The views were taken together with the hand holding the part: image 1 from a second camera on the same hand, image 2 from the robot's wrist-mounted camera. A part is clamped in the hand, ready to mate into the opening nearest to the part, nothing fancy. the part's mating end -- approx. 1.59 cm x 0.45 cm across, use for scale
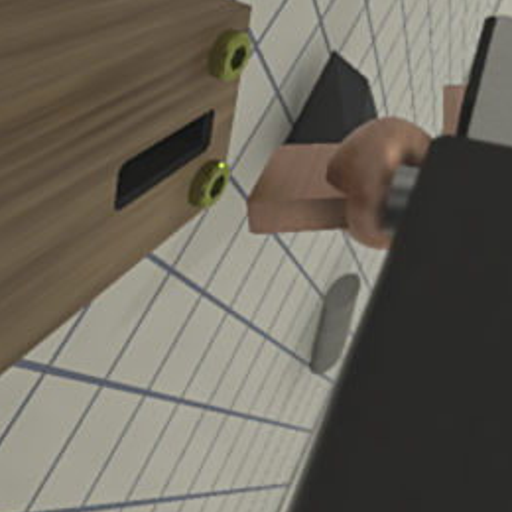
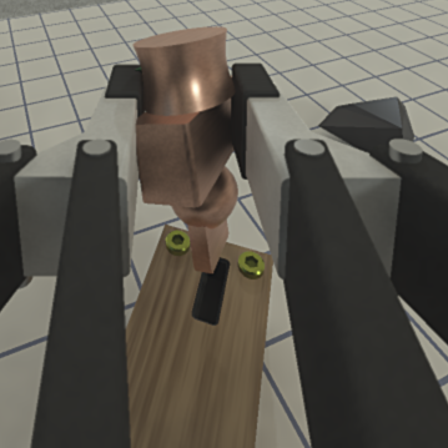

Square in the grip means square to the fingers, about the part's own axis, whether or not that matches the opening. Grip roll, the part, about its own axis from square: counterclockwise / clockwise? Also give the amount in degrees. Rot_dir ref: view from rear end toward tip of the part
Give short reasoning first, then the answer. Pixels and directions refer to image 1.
Across its tip, its midline runs from (262, 171) to (264, 201)
Square in the fingers, that would run from (260, 175) to (266, 197)
So it's rolled about 22° clockwise
So: 22° clockwise
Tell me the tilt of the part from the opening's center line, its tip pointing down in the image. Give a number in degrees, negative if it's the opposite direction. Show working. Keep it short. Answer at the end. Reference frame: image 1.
Tip at (263, 186)
10 mm back along its center line: (346, 183)
If it were straight, that would be at (339, 211)
The difference has a component of 29.5 px up in the image
At about 8.19 px/mm, that's 29.5 / 8.19 = 3.6 mm
Its rear end leans asin(3.6 / 10) = 21° that way, so its tip points down in the image
So: +21
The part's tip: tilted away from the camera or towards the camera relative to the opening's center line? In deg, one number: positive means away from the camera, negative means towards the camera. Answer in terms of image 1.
-6
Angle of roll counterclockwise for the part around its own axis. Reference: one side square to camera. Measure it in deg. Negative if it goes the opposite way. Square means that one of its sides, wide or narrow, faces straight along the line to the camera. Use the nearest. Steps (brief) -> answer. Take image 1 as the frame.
Across its tip, its midline runs from (262, 171) to (264, 201)
Square to the camera, that would run from (264, 169) to (262, 204)
So it's rolled about 27° counterclockwise
So: +27
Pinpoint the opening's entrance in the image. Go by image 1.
(168, 156)
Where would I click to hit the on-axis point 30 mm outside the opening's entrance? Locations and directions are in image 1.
(395, 229)
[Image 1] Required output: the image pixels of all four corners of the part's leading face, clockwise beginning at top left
(275, 146), (278, 175), (249, 233), (246, 200)
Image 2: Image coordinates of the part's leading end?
(212, 252)
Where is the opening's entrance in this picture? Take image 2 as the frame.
(211, 287)
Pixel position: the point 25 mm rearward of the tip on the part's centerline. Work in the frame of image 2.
(197, 152)
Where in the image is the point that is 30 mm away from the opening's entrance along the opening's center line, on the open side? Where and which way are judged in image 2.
(215, 198)
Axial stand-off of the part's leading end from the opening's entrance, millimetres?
12.6 mm
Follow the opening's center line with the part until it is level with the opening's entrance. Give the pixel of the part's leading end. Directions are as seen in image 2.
(211, 287)
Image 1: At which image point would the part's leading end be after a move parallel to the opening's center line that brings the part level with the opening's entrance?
(168, 156)
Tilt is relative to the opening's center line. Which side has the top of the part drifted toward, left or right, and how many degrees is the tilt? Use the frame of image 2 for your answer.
Left, 11°
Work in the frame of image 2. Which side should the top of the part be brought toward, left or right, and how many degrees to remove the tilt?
Right, 11°
